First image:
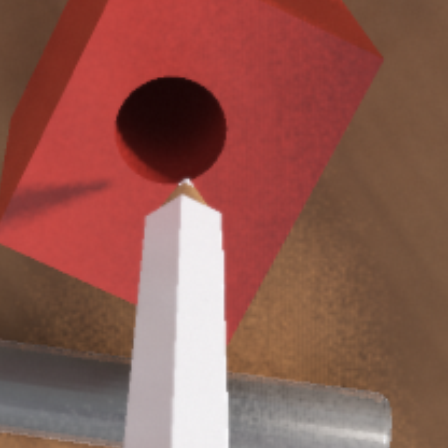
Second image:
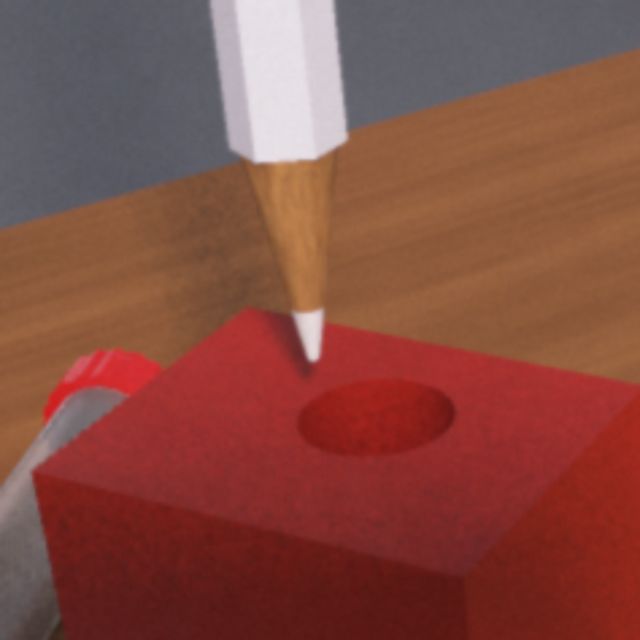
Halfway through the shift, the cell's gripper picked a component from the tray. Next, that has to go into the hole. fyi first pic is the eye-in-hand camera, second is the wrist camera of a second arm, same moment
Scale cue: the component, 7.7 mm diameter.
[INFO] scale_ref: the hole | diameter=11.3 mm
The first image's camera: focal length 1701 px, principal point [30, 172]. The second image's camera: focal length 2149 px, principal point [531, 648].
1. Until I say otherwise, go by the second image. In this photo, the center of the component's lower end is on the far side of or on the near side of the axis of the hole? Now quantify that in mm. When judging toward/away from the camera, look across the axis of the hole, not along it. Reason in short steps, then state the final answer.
The second image: leading end at [313, 358], hole at [376, 416]
The first image: leading end at [185, 182], hole at [170, 130]
Let g be the gap along the axis, d the offset away from the second image's camera, and s the offset to the right in the second image
s ≈ -3.9 mm
In the second image it looks 4.4 mm out along the axis: 0.88 g + 0.48 d + 0.01 s = 4.4
In the first image it looks 0.6 mm across the axis (right is positive): -1.0 d + 0.03 s = 0.6
Solving: g = 5.4 mm, d = -0.7 mm
Answer: Near side, 0.7 mm

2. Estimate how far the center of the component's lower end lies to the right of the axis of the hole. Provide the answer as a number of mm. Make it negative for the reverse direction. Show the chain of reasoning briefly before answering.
Leading end at [313, 358], hole at [376, 416]
Gap along the axis ≈ 5.5 mm
Pushed straight in, it lands at [321, 427]
Its miss has a component of 55.3 px left
Scale that way ≈ 14.19 px/mm
Offset = 55.3 / 14.19 = 3.9 mm
Answer: -3.9

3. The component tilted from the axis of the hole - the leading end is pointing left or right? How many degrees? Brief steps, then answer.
Leading end at [313, 358]
20 mm back along its center line: [279, 70]
If it were straight, that would be at [280, 77]
The difference has a component of 0.3 px left
At about 15.7 px/mm, that's 0.3 / 15.7 = 0.0 mm
Its back end leans asin(0.0 / 20) = 0° that way
Answer: 0 degrees

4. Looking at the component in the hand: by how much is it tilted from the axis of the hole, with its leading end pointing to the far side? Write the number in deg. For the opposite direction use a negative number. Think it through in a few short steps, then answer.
If it were straight, the component would be seen about 63° from end-on
It's seen about 67° from end-on
Its back end leans 67 - 63 = 4° to the far side, so its leading end points to the near side
Answer: -4
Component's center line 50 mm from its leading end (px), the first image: [178, 402]
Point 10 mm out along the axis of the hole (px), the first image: [175, 159]
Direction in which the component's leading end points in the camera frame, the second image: [0.06, 0.85, 0.52]
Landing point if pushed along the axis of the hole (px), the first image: [182, 166]

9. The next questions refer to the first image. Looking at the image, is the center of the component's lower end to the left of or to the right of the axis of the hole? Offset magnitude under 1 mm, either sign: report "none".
none

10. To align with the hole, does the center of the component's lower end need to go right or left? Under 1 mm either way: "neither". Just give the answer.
neither
